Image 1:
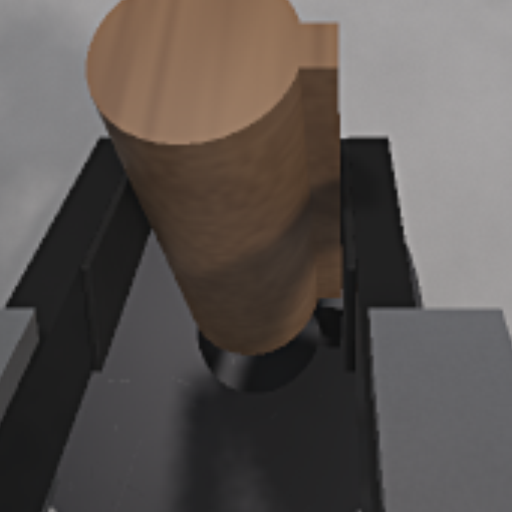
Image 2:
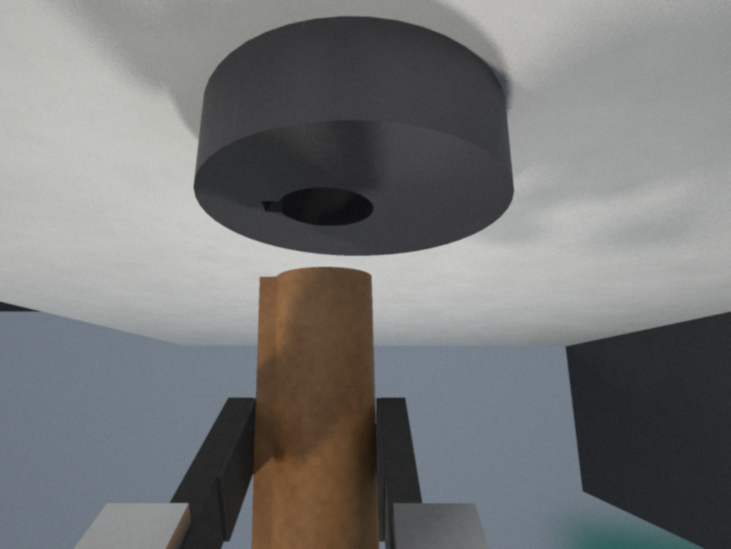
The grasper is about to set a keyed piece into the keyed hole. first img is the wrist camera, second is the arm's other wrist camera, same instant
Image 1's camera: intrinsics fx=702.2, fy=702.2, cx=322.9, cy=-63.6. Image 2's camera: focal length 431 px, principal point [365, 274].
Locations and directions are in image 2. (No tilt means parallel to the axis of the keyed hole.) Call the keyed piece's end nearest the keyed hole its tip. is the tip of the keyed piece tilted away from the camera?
no
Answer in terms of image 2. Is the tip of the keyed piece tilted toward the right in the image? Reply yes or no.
no
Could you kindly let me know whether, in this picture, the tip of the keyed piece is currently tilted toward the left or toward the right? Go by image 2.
The tip is tilted toward the left.
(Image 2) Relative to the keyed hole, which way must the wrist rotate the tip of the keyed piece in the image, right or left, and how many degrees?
Right, 1.6 degrees
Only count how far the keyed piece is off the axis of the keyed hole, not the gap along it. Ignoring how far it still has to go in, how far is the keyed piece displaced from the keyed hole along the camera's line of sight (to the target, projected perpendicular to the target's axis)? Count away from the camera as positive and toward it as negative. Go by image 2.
+2.3 mm
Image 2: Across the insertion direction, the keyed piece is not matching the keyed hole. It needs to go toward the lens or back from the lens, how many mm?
Toward the lens, 2.3 mm.
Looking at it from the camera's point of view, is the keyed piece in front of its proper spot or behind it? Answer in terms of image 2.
behind
